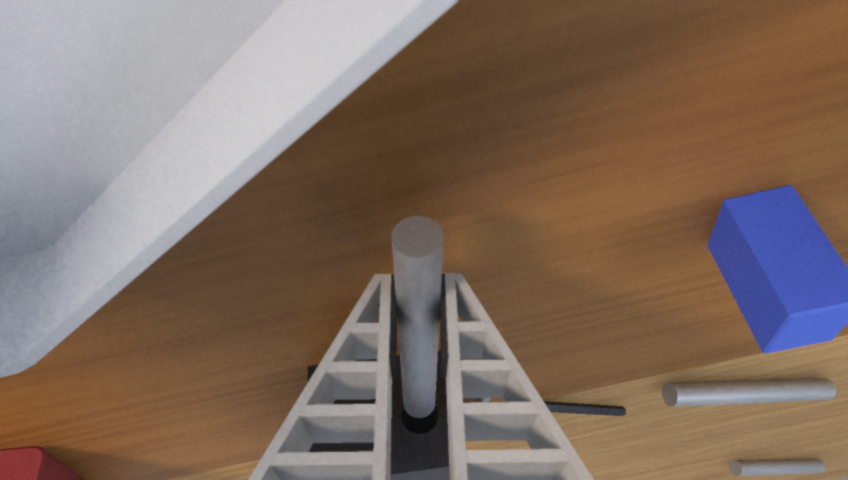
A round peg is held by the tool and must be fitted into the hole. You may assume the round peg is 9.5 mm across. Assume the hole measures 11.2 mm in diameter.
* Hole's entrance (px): [419, 415]
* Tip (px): [419, 402]
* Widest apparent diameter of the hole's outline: 37 px
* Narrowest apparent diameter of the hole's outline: 37 px
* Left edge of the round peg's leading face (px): [403, 402]
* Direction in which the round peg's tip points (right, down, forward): [0.00, 0.59, 0.81]
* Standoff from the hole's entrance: 3.0 mm
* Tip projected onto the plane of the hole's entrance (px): [419, 405]
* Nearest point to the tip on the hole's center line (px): [419, 411]
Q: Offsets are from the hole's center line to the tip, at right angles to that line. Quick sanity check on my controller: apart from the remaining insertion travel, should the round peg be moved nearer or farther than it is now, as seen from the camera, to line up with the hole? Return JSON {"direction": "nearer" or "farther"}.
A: {"direction": "nearer"}
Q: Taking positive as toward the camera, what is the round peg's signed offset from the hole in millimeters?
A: -2.9 mm
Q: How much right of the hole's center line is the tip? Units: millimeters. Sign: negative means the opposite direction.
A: -0.1
